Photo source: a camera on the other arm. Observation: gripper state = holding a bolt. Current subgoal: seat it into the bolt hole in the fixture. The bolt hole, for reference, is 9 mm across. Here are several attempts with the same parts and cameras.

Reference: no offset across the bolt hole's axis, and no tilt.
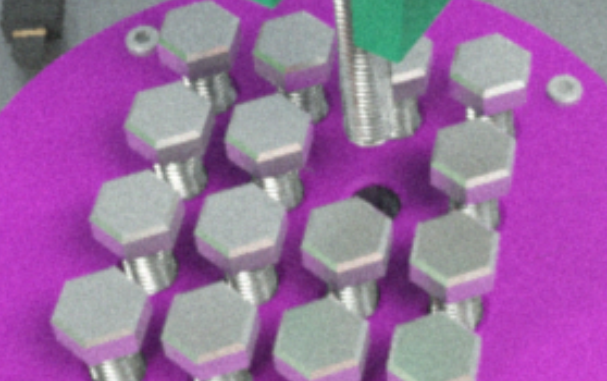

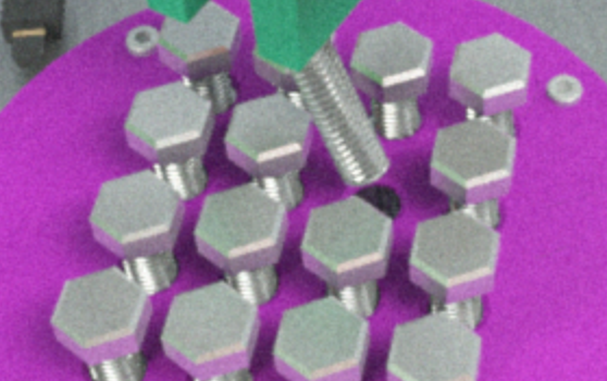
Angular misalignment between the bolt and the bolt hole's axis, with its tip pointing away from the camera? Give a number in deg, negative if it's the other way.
-18
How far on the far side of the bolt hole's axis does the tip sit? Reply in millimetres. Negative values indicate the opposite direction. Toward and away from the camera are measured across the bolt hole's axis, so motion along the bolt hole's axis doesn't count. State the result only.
-2
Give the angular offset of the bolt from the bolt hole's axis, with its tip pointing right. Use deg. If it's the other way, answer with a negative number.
18
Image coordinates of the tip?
(366,171)
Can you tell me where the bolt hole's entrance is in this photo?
(374,201)
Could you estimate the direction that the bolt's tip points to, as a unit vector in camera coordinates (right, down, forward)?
[0.34, 0.79, 0.51]
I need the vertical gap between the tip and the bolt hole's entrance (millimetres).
11 mm

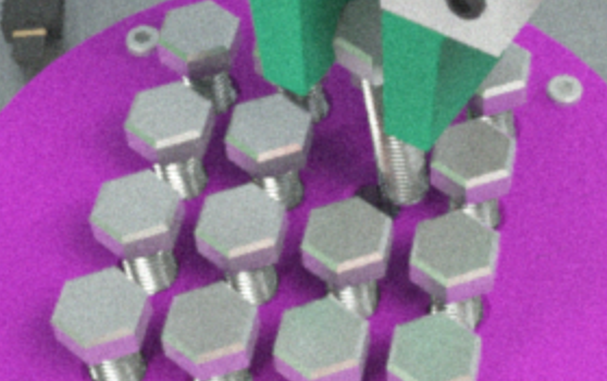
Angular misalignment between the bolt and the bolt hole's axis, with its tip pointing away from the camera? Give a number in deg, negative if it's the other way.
5
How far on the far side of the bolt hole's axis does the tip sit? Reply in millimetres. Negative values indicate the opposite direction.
0
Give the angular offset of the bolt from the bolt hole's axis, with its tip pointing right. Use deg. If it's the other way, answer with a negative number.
3
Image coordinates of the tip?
(404,186)
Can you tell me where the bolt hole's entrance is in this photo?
(374,201)
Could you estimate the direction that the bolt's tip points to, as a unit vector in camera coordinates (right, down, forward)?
[0.05, 0.58, 0.81]
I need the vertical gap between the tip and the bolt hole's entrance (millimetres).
4 mm
